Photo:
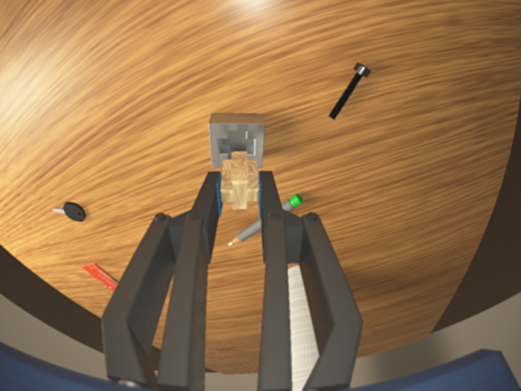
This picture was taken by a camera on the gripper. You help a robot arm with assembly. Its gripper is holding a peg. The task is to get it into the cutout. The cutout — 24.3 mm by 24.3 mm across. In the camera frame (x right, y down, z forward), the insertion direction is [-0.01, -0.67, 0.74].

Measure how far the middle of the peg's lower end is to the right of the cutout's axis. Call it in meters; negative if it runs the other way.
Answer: 0.003
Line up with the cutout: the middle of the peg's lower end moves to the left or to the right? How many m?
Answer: 0.003 m left
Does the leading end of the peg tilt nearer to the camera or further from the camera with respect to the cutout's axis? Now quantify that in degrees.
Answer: 1° further
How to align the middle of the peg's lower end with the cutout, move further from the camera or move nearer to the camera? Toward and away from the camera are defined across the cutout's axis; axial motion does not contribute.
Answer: Nearer
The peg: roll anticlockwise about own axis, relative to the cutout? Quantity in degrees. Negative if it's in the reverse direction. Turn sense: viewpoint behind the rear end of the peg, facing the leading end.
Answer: 2
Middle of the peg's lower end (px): (239, 164)
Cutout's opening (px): (236, 147)
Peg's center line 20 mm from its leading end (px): (240, 183)
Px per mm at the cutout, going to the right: 1.4
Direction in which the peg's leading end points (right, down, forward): [-0.06, -0.66, 0.75]
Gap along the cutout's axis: 0.018 m
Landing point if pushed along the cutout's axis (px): (240, 149)
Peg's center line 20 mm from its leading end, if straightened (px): (238, 184)
